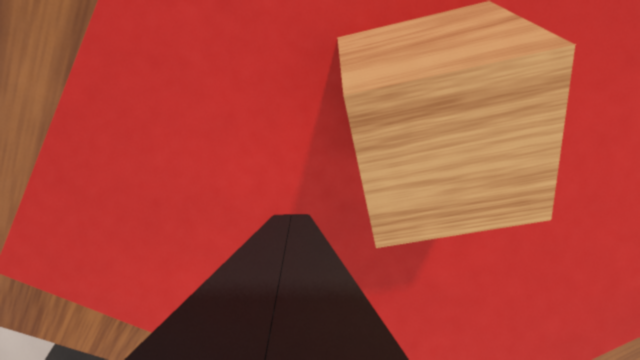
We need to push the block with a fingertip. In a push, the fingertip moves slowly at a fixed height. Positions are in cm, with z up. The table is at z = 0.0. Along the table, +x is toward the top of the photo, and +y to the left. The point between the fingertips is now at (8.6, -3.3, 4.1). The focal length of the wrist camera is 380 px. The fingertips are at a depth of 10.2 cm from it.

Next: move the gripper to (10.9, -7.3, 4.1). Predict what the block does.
It slides along with almost no turn.

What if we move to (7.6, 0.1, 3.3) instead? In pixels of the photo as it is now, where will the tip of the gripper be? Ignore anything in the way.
(180, 228)

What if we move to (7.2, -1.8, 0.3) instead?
(260, 182)

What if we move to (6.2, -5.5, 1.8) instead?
(360, 230)

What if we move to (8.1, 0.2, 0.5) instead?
(201, 164)

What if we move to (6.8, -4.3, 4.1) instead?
(326, 267)

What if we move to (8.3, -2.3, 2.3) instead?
(262, 189)
